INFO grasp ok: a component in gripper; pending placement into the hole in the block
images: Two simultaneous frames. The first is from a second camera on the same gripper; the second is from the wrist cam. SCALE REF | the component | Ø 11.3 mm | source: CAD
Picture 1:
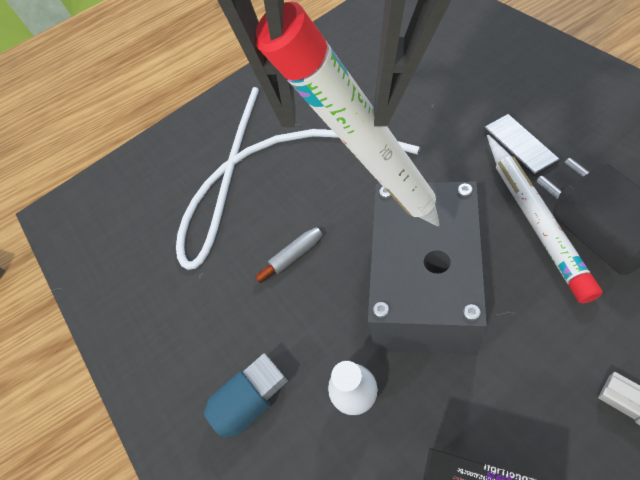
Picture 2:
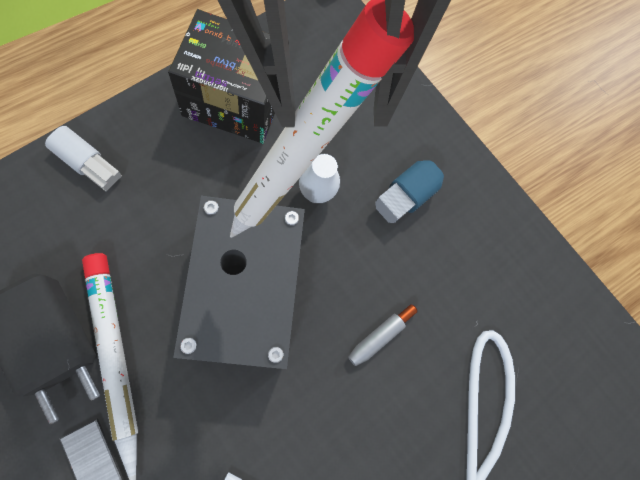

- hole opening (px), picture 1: [437, 261]
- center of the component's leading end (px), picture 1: [438, 224]
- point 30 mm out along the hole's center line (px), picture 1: [439, 225]
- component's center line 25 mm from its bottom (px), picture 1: [417, 199]
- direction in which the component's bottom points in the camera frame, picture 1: [0.48, 0.32, 0.82]
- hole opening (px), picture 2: [233, 262]
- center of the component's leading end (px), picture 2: [231, 236]
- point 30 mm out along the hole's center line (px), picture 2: [229, 246]
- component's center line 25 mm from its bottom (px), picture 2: [252, 208]
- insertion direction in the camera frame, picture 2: [-0.12, 0.25, 0.96]
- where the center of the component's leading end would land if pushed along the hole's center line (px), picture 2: [235, 256]
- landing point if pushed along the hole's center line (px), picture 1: [436, 267]

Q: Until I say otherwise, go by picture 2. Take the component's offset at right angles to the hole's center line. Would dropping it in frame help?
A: Yes

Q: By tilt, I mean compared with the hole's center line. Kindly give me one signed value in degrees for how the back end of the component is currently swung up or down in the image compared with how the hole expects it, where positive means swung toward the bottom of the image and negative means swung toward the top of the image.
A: -8.6°

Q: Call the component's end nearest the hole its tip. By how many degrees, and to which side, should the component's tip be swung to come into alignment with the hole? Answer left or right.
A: 18.3 degrees, right

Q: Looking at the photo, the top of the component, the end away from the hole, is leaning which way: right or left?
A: right
